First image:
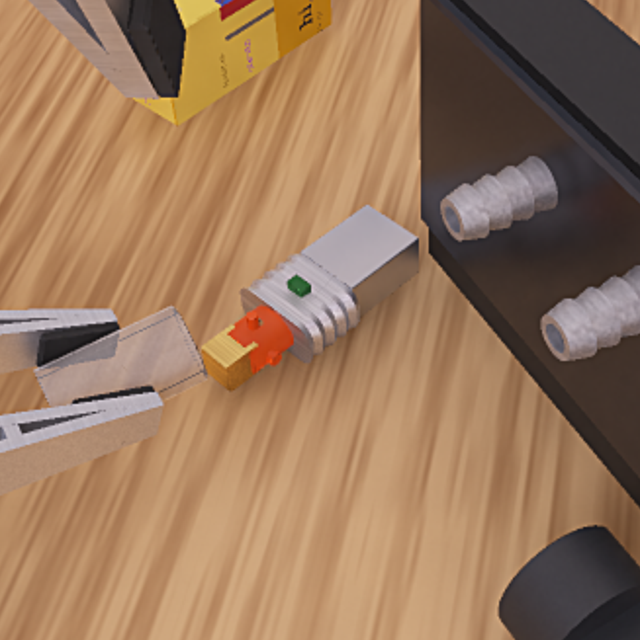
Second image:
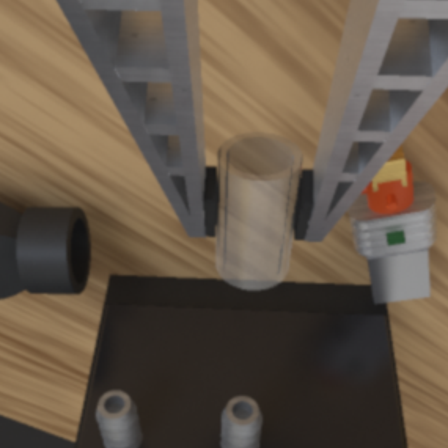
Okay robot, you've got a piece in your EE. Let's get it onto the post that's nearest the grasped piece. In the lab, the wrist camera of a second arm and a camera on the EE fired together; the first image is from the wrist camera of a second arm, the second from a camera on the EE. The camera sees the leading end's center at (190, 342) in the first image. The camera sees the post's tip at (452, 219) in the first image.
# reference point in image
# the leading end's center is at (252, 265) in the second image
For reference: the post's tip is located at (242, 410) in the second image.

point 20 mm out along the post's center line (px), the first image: (367, 254)
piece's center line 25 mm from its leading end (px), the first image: (67, 400)
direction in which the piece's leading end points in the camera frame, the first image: [0.86, -0.42, 0.28]
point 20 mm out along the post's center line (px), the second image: (244, 373)
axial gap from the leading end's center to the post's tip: 59 mm
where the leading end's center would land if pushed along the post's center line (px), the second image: (243, 398)
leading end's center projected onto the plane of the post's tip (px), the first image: (451, 232)
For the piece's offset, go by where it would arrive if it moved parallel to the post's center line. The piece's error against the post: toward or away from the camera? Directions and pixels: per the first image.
Away
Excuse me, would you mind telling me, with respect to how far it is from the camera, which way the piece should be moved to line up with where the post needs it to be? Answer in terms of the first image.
Nearer the camera
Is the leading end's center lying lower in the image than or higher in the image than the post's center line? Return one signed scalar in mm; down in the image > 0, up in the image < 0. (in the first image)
3
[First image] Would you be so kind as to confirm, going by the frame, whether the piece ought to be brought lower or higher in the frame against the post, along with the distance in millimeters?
Higher, 3 mm
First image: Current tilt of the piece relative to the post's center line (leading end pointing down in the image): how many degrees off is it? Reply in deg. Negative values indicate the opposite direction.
-3
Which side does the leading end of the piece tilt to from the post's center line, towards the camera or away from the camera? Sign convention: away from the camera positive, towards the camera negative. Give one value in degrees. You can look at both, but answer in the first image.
-4
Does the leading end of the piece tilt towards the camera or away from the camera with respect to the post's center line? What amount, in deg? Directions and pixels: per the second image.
towards, 5°
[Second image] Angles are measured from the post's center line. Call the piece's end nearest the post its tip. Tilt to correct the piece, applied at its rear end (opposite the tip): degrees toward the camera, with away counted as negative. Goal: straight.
5°
